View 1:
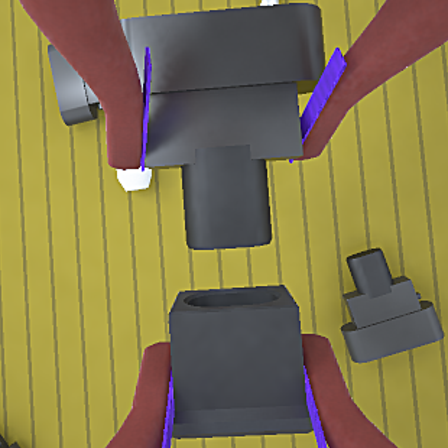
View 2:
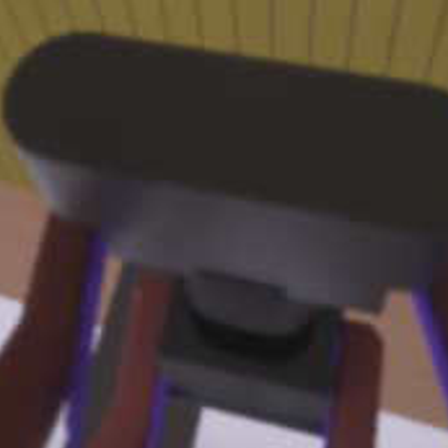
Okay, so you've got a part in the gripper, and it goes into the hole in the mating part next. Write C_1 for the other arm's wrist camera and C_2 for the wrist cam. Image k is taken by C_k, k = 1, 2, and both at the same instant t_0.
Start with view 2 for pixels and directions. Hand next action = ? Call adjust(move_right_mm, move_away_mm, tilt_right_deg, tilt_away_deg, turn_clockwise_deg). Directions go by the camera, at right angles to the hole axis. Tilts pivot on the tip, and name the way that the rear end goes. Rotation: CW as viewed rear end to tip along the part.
adjust(-0.2, 0.0, 0, 0, 0)
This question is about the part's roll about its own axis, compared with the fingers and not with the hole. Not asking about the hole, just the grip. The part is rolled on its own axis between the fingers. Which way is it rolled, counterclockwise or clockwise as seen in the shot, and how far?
Clockwise, 15.1°
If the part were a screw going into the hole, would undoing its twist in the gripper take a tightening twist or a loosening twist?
It would take a loosening twist of 15.1 degrees.
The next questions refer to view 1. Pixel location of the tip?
x=229, y=245
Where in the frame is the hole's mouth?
x=232, y=297
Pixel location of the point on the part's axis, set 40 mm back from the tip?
x=215, y=61
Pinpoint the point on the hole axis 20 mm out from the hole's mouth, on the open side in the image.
x=225, y=203
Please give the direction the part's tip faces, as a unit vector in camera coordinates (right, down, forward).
[0.07, 1.00, -0.04]
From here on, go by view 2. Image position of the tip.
x=252, y=283
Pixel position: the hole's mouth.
x=252, y=306
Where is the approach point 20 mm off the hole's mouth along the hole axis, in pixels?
x=248, y=261
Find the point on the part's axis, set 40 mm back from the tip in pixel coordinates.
x=241, y=160
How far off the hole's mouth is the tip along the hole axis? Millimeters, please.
11.1 mm
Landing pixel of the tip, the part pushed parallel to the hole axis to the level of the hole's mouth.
x=254, y=306
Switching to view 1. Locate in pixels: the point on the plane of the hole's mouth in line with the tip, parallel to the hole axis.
x=233, y=297
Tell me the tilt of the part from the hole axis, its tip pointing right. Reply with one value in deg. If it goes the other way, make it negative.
0.0
